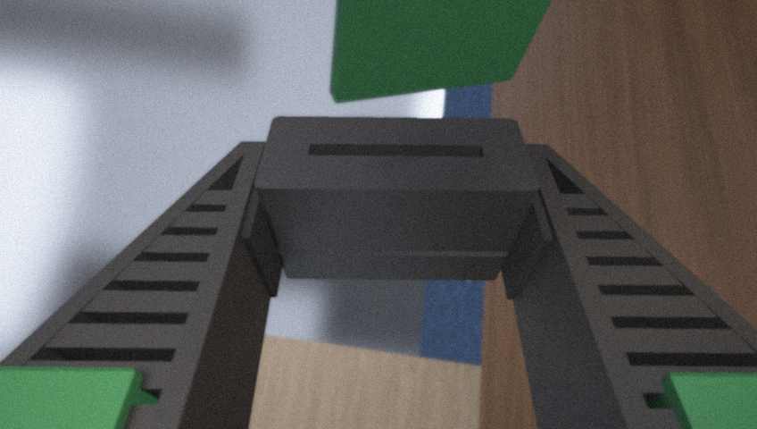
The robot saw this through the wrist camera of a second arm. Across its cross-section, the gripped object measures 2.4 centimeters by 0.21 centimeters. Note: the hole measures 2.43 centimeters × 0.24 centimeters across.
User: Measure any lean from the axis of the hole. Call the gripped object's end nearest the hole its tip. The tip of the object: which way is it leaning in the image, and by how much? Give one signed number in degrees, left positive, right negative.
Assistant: 9.2°
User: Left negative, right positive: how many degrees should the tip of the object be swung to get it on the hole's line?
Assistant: 9.2°
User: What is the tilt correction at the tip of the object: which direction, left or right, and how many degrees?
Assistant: Right, 9.2°
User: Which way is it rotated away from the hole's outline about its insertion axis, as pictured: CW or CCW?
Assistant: CCW
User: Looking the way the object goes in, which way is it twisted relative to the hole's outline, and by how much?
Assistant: Counterclockwise, 23.2°
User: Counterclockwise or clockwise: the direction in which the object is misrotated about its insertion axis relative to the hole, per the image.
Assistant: counterclockwise
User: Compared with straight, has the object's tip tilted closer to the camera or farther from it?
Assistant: Farther from the camera.
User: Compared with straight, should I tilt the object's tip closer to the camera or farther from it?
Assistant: Closer to the camera.
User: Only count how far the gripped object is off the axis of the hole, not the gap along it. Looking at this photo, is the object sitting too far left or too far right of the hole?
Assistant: It's sitting too far right.
